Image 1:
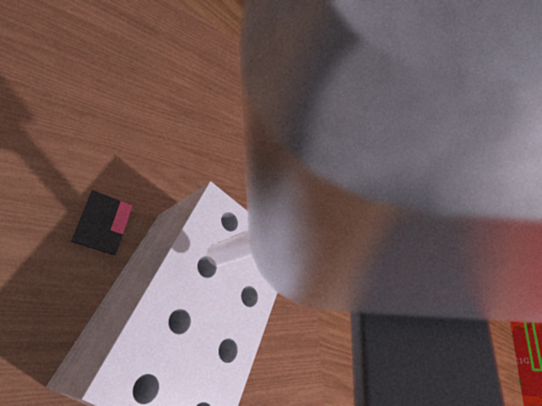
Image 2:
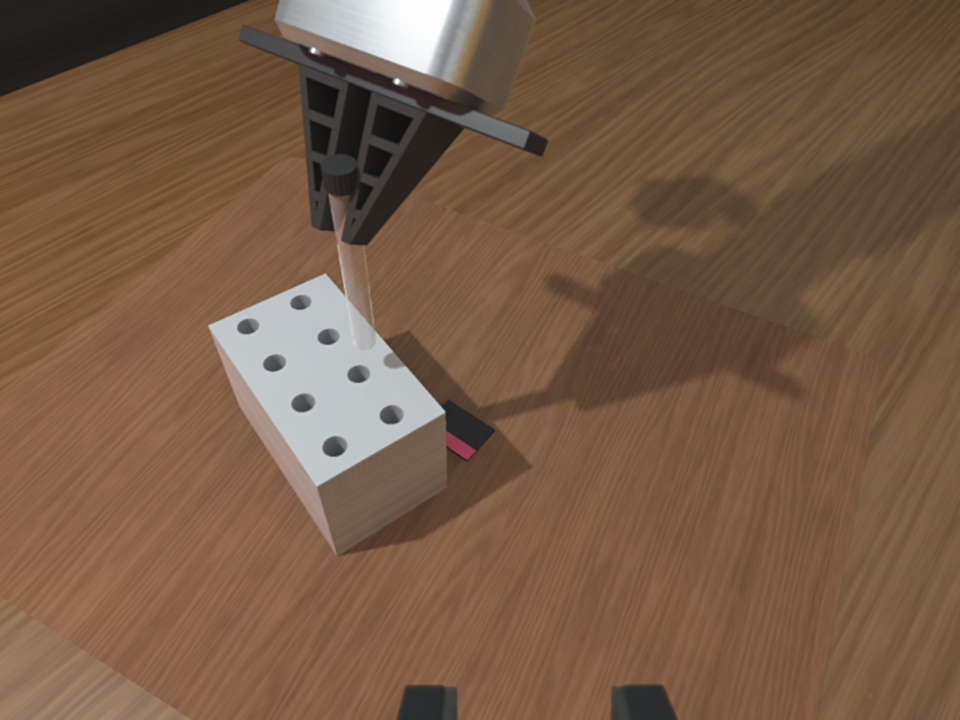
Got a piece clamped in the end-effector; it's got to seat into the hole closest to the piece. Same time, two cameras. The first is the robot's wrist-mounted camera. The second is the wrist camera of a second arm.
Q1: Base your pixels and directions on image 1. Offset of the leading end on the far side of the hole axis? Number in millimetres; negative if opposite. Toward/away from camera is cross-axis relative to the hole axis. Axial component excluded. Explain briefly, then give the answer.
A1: Image 1: leading end at (215, 255), hole at (207, 266)
Image 2: leading end at (365, 342), hole at (358, 374)
Let g be the gap along the axis, d the offset away from image 1's camera, and s the offset downward in image 1
s ≈ -3.7 mm
In image 1 it looks 4.9 mm out along the axis: 0.53 g + 0.85 d + 0.02 s = 4.9
In image 2 it looks 13.0 mm out along the axis: 0.64 g - 0.74 d + 0.23 s = 13.0
Solving: g = 16.5 mm, d = -4.4 mm
So: -4.4
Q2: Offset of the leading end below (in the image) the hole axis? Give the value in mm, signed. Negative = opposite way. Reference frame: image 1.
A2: -3.7
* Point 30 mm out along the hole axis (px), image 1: (244, 254)
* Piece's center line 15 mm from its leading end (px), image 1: (235, 248)
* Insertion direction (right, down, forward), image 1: [-0.64, 0.30, 0.71]
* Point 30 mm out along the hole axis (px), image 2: (351, 328)
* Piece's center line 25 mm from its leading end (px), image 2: (359, 302)
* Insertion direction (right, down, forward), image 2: [-0.03, 0.64, 0.76]
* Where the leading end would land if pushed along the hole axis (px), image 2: (368, 367)
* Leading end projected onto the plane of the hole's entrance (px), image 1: (196, 262)
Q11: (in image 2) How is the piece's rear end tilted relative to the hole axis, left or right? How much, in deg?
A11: 0°
